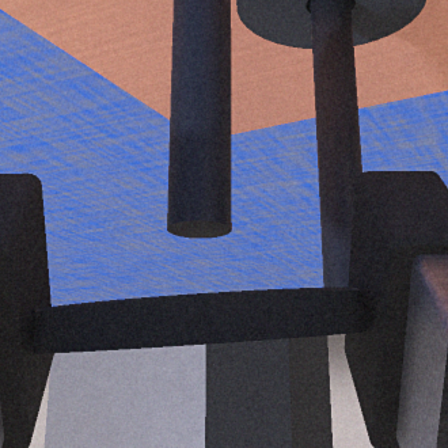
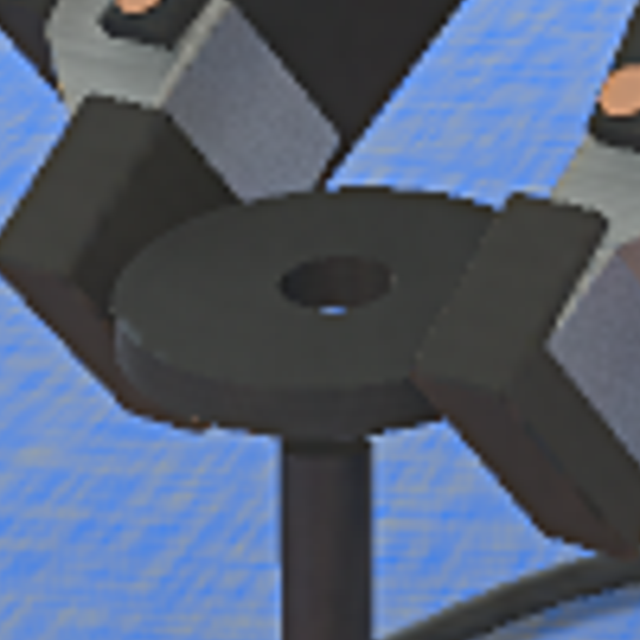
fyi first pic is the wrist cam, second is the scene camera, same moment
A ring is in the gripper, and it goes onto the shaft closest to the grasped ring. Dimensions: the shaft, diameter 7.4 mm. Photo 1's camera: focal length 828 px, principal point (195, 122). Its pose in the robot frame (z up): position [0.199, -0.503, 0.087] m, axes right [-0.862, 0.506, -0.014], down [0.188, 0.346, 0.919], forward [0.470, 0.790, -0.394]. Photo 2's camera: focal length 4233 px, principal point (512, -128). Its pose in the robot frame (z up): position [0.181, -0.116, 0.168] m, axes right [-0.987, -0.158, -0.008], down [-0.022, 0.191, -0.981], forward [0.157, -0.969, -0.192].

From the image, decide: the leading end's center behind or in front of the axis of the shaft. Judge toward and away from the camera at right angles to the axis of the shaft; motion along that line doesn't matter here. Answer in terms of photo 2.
Behind
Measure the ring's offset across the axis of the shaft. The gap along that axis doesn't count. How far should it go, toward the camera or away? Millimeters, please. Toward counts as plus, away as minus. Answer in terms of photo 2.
+1.6 mm
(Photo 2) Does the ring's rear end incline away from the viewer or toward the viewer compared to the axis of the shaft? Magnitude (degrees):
Toward, 9.7°
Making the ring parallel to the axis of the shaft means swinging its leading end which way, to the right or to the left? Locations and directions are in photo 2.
Left
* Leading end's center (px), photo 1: (197, 300)
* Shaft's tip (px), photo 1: (199, 229)
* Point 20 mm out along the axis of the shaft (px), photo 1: (197, 415)
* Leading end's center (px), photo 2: (340, 332)
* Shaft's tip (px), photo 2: (325, 443)
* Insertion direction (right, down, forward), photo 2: [0.01, 0.98, 0.19]
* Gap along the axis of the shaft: 8.4 mm
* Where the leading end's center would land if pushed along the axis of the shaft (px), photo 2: (342, 436)
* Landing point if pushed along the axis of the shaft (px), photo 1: (198, 224)
